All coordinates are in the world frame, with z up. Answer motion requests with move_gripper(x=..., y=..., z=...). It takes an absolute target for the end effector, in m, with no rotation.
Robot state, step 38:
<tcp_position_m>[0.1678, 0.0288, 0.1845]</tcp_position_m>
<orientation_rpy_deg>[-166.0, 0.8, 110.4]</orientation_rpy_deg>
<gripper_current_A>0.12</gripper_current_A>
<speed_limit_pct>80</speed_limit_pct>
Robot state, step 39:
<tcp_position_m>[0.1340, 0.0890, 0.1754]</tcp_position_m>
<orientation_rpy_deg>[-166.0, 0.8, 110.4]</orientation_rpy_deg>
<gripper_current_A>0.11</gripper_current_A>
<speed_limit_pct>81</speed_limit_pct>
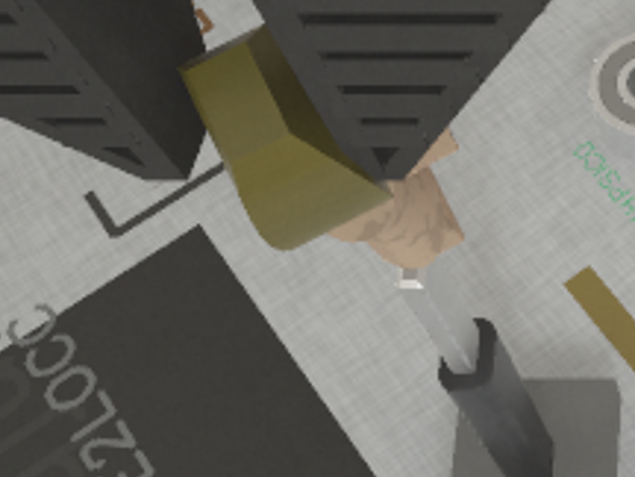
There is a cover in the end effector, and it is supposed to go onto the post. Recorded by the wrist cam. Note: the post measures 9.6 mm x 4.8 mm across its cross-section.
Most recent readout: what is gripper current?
0.11 A
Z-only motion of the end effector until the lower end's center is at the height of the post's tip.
move_gripper(x=0.1340, y=0.0890, z=0.1592)
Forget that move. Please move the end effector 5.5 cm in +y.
move_gripper(x=0.1340, y=0.1440, z=0.1754)
